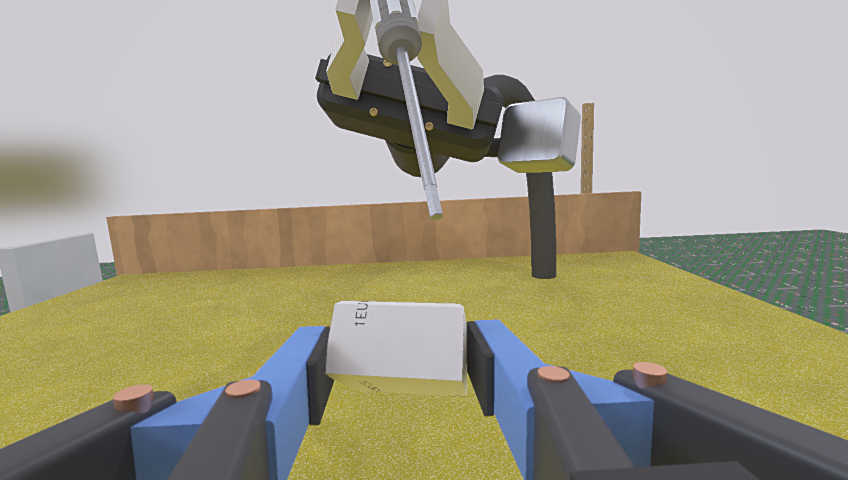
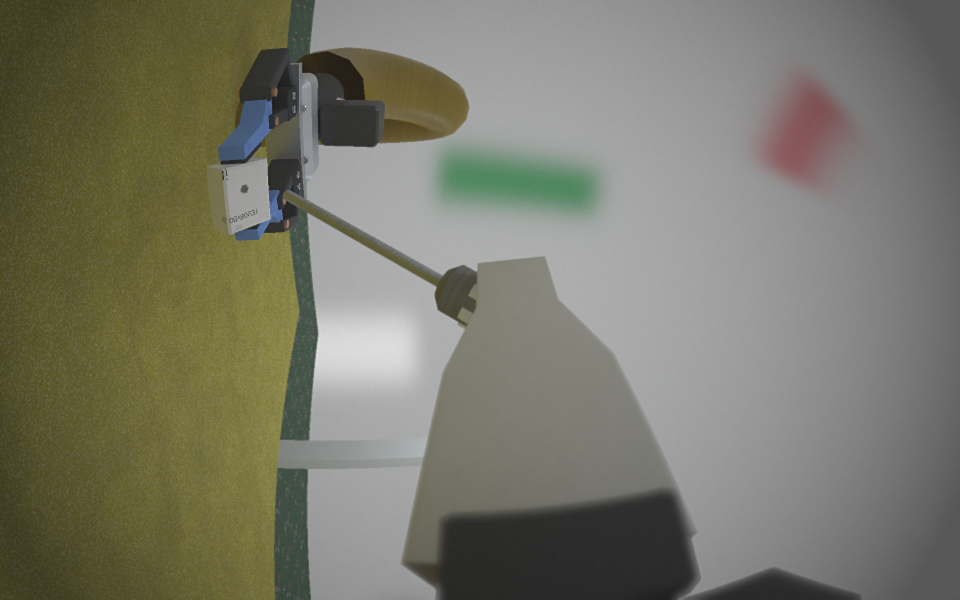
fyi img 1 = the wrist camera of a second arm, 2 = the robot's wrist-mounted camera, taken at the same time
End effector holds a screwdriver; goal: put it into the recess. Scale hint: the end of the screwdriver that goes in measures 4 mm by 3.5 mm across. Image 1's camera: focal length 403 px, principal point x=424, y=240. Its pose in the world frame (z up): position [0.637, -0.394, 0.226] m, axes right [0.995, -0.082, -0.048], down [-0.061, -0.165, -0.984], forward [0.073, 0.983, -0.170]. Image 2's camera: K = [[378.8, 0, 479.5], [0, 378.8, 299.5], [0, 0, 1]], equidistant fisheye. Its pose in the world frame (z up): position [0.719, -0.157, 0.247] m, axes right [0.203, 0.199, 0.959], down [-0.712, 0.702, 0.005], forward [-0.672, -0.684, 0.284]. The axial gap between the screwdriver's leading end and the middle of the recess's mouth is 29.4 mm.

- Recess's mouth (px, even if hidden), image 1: x=423, y=320
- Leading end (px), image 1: x=436, y=217
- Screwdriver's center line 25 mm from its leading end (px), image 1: x=422, y=148
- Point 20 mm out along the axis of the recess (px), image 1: x=428, y=247
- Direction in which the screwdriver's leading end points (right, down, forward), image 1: [0.17, 0.87, -0.46]
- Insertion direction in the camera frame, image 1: [-0.07, 0.88, -0.47]
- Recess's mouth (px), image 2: x=244, y=189
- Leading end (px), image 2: x=286, y=194
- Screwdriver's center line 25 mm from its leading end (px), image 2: x=332, y=220
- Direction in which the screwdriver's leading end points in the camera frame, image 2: [-0.86, -0.49, 0.14]
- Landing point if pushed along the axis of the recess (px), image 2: x=245, y=184
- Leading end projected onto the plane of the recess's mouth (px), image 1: x=429, y=319
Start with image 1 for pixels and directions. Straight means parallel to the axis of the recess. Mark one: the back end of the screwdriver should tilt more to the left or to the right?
right
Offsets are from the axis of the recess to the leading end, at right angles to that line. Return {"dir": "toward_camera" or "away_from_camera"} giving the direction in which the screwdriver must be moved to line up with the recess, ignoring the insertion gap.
{"dir": "away_from_camera"}
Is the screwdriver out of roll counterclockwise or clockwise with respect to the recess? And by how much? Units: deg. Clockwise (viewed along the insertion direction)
Can't tell exactly from this view: probably between 6° clockwise and 23° counterclockwise. A closer look or another angle would help.
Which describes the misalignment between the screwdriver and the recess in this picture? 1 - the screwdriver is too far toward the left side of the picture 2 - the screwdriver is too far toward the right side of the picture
2
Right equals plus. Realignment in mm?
-2 mm
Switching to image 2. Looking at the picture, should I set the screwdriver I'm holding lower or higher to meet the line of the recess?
lower
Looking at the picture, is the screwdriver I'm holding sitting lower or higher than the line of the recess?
higher
